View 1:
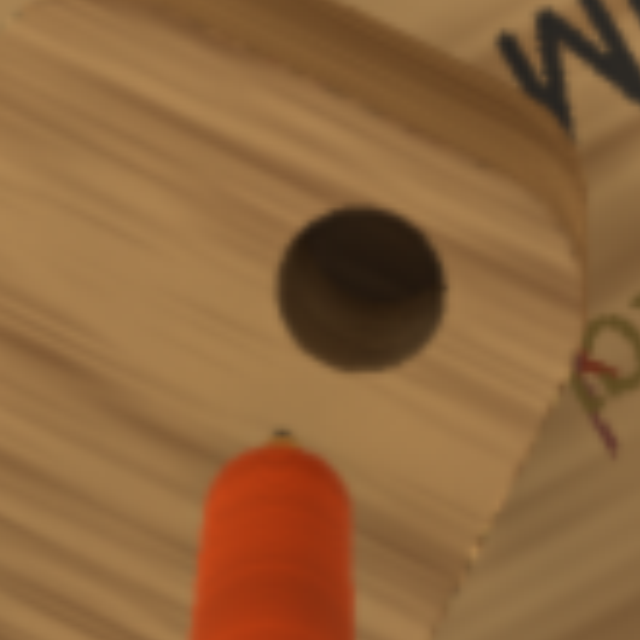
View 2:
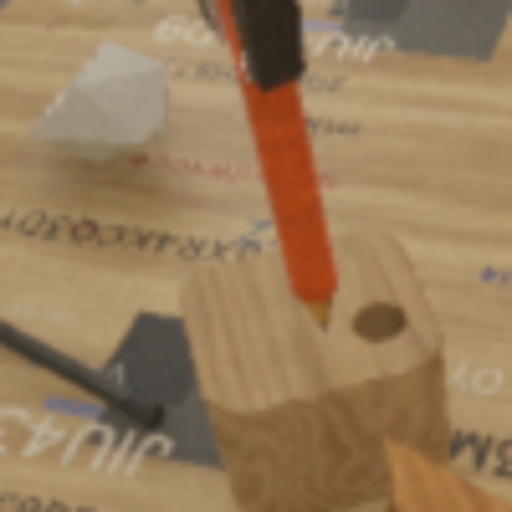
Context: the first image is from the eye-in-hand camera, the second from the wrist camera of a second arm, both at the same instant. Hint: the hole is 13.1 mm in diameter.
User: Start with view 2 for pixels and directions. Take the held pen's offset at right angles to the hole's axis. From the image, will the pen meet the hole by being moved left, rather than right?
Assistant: No

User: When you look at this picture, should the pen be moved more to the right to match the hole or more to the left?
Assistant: right

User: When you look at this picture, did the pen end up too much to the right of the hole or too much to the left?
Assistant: left

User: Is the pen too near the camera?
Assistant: Yes

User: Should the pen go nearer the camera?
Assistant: No

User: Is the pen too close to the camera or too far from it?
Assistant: Too close

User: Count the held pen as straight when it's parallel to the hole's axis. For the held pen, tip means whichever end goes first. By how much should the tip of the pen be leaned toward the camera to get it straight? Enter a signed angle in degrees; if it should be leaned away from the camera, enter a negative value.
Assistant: 7°
